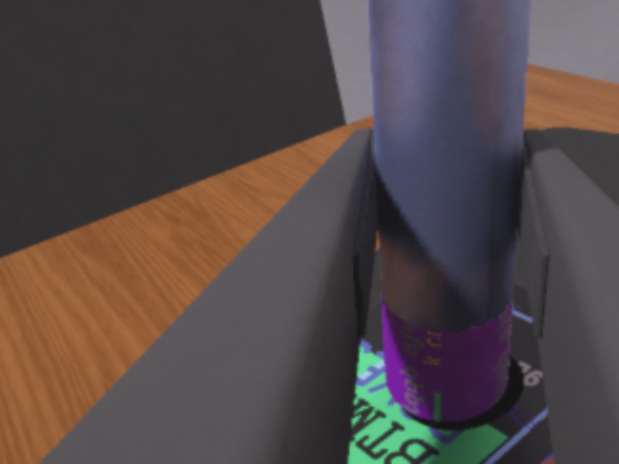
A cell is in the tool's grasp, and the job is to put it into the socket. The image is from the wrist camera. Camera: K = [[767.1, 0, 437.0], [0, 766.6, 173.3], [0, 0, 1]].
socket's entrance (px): (460, 384)
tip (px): (446, 375)
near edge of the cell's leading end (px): (453, 422)
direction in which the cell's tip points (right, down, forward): [0.00, 0.87, 0.49]
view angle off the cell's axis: 46 degrees
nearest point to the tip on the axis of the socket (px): (459, 376)
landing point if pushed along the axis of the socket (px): (447, 383)

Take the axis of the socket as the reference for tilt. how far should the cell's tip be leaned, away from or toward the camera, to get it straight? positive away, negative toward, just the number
-5°

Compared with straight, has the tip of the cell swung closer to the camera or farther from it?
farther

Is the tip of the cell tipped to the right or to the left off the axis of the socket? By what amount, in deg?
left, 8 degrees

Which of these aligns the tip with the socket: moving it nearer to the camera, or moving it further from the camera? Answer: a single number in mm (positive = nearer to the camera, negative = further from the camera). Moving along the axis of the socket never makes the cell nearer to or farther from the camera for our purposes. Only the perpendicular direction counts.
1

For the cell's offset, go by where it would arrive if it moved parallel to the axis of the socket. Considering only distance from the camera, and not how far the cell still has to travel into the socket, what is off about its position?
It is too far from the camera

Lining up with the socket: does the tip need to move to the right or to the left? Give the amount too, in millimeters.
right, 2 mm

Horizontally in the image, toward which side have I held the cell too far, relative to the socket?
The left.
